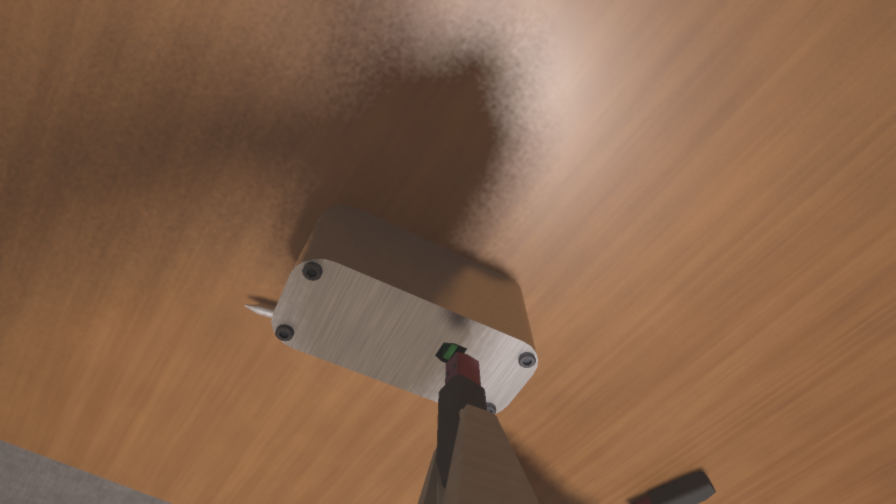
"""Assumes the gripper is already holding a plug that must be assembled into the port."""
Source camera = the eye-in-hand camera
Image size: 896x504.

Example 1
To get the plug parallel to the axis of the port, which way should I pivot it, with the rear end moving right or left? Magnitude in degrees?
0.3 degrees right

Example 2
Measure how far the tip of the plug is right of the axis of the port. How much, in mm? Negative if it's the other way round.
3.2

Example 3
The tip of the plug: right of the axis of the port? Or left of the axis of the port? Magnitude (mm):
3.2 mm right

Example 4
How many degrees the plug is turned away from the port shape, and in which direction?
9.1° clockwise

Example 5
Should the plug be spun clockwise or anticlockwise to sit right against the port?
anticlockwise

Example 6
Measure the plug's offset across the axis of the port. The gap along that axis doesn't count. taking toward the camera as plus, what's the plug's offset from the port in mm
+5.3 mm

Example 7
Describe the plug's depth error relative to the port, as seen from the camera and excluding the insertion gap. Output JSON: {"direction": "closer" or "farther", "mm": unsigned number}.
{"direction": "closer", "mm": 5.3}

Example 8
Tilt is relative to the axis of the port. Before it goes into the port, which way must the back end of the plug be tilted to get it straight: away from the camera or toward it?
The back end must be tilted 3.6° away from the camera.

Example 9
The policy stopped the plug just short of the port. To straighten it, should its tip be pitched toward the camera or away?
Its tip should be pitched toward the camera.

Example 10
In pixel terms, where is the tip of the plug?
[460, 363]

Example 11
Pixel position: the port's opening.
[450, 353]

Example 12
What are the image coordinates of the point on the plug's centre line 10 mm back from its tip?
[461, 386]

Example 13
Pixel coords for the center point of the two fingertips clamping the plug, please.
[464, 430]

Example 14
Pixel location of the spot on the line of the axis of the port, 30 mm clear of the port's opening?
[450, 428]

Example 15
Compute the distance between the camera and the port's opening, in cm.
16.1 cm

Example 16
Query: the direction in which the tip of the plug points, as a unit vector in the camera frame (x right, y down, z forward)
[0.00, -0.44, 0.90]

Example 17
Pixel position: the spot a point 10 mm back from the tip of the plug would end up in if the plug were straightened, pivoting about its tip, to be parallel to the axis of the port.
[461, 388]

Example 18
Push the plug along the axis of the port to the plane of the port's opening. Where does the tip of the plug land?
[460, 340]

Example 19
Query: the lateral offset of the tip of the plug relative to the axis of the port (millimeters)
6.2
